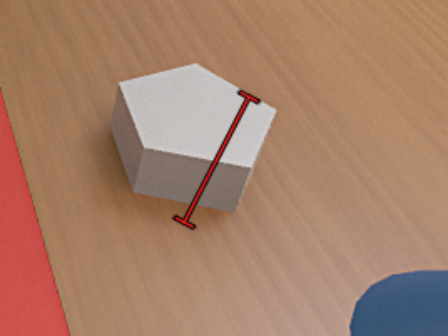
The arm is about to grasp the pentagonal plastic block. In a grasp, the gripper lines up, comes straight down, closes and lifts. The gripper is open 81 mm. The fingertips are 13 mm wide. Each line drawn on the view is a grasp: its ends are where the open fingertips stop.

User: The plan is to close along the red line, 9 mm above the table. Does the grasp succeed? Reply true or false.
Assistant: true
